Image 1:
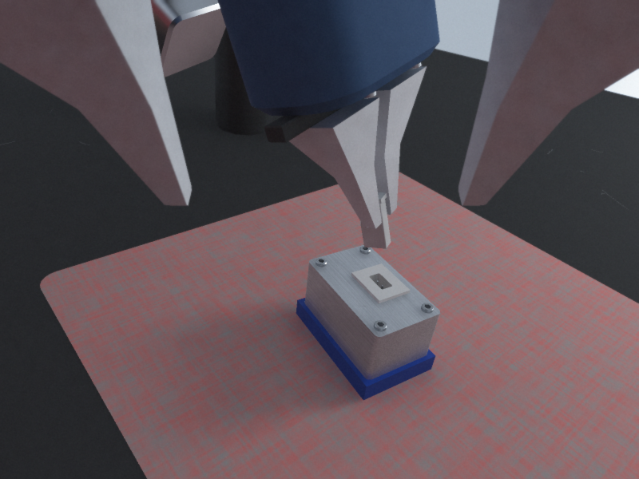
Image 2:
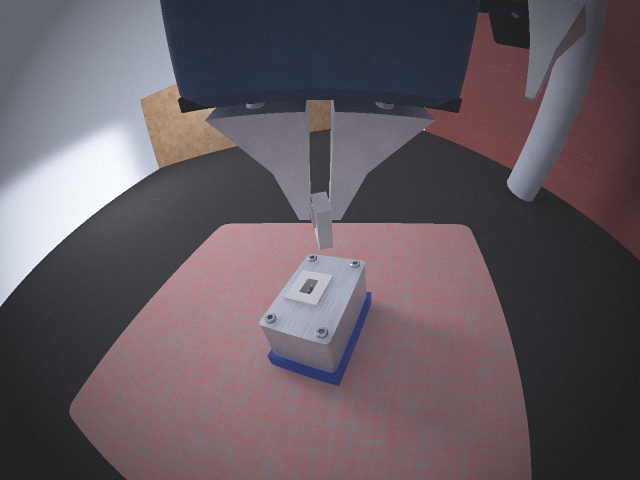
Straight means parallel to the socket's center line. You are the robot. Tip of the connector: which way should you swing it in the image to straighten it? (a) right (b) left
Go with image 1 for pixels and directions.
b

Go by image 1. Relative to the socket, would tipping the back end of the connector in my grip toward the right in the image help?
Yes

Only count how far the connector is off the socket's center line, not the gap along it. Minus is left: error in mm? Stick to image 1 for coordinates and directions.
-5 mm

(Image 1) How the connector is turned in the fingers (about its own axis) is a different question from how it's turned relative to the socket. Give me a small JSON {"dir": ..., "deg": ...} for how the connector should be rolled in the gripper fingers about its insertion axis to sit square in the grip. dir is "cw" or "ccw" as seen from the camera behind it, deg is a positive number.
{"dir": "cw", "deg": 11}

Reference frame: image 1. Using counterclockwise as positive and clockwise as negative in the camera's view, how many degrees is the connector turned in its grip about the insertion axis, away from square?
+11°

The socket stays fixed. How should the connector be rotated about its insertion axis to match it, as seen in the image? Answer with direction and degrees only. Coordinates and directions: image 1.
clockwise 33 degrees

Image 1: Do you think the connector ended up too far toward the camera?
Yes
